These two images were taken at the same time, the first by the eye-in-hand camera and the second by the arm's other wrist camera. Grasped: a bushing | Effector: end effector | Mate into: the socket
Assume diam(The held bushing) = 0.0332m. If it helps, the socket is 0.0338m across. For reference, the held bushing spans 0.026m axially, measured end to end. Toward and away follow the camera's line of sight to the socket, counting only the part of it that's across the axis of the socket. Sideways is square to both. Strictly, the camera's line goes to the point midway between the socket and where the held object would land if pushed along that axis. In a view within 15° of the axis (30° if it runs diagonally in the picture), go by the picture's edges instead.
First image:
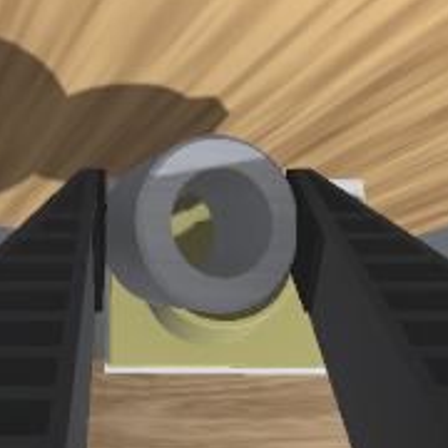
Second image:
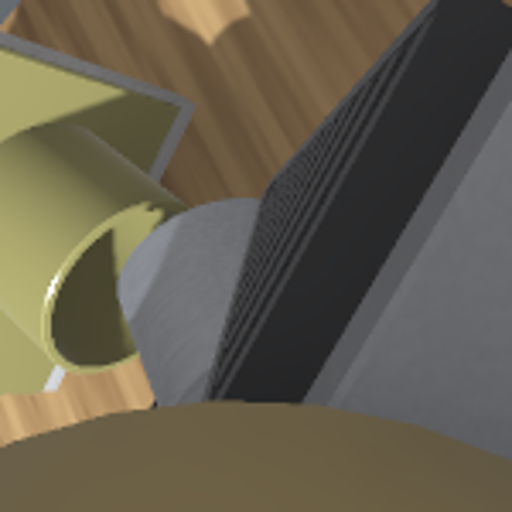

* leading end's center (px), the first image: [171, 231]
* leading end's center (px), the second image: [211, 269]
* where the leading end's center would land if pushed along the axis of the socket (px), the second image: [163, 230]

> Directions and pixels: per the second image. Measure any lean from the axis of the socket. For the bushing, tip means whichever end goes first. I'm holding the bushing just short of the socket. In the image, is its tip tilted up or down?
Up
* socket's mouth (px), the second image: [130, 291]
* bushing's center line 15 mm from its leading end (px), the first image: [198, 227]

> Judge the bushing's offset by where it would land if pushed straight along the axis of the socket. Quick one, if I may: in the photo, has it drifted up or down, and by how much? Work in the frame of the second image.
Up, 12.2 mm

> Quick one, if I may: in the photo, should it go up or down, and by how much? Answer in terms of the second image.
Down, 12.2 mm
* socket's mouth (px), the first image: [222, 251]
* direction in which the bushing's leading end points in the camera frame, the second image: [-0.35, -0.75, 0.56]

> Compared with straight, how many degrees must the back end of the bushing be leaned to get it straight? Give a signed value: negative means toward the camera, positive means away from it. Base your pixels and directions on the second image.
+5°

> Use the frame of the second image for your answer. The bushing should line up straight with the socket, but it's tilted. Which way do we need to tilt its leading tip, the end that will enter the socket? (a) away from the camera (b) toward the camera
b
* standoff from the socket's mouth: 13.2 mm
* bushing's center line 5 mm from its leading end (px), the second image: [221, 291]
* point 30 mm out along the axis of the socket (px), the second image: [240, 389]
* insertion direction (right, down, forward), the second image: [-0.67, -0.55, 0.50]
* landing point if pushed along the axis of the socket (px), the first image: [168, 248]
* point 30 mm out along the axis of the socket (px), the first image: [242, 210]
